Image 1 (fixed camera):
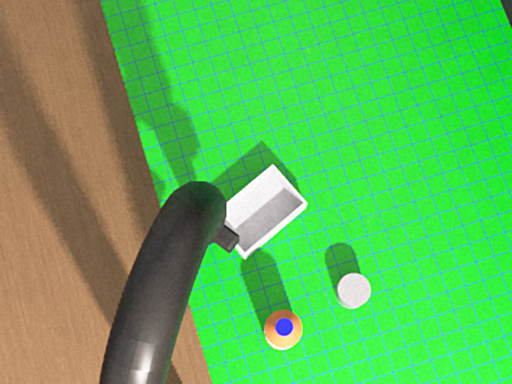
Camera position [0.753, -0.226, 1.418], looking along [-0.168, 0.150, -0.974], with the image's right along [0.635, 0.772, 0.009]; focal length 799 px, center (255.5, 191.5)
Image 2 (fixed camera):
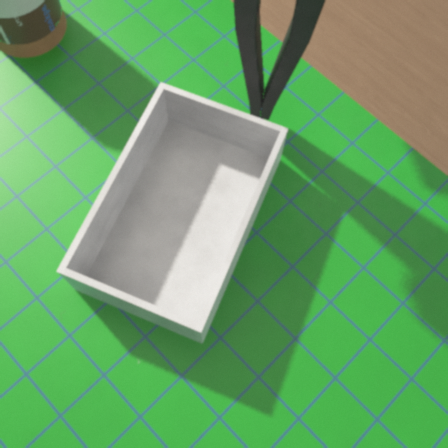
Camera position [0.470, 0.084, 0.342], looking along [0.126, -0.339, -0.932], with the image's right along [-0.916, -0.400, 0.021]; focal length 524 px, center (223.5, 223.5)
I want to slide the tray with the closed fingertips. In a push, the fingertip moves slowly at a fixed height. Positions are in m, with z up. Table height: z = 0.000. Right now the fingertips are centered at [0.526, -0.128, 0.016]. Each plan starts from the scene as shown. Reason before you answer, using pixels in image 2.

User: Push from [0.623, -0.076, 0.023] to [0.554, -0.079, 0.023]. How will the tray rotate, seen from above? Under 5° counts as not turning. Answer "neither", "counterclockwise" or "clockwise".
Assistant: Center of mass: [181, 212]
Path: [107, 111] to [198, 143]
Looking along the push, its line passes 0.049 m left of the center of mass.
Pushing on the left turns it clockwise.
Answer: clockwise

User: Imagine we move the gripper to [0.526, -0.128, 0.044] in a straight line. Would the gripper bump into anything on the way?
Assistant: Path of the gripper's tip: [261, 109] to [264, 85]
Height above the table: 0.016 m to 0.044 m
Nothing is in the way.
Answer: No
